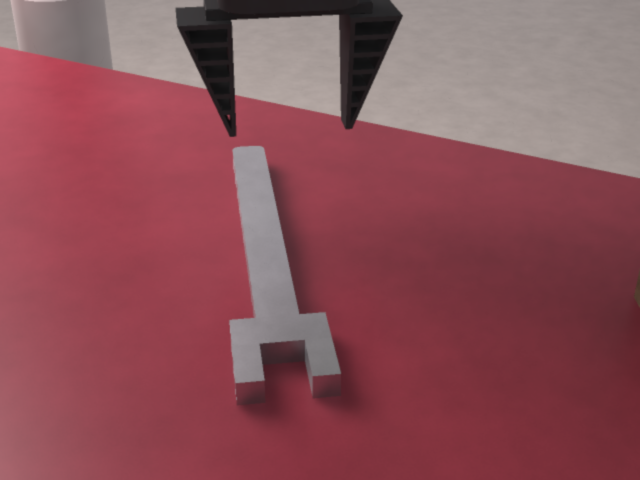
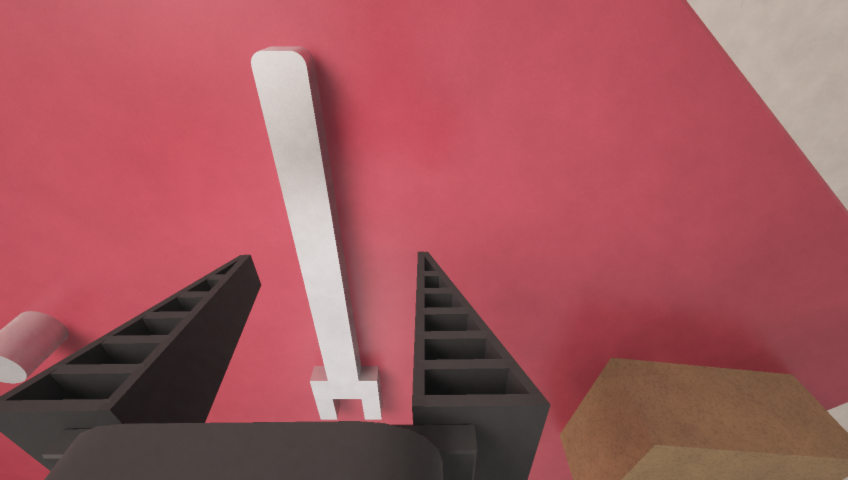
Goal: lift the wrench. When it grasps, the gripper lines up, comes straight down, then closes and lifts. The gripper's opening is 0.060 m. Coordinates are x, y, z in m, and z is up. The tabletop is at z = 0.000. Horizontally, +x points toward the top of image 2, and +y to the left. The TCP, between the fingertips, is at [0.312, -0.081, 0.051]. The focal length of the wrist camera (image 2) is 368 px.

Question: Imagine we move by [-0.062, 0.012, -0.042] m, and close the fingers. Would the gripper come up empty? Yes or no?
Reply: No

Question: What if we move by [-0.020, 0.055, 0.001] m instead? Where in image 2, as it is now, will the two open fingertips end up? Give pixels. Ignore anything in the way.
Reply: [129, 311] and [279, 309]

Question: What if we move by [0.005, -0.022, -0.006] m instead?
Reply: [315, 249] and [476, 246]

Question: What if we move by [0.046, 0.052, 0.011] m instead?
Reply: [8, 165] and [226, 161]

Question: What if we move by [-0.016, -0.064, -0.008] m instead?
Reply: [427, 288] and [573, 286]
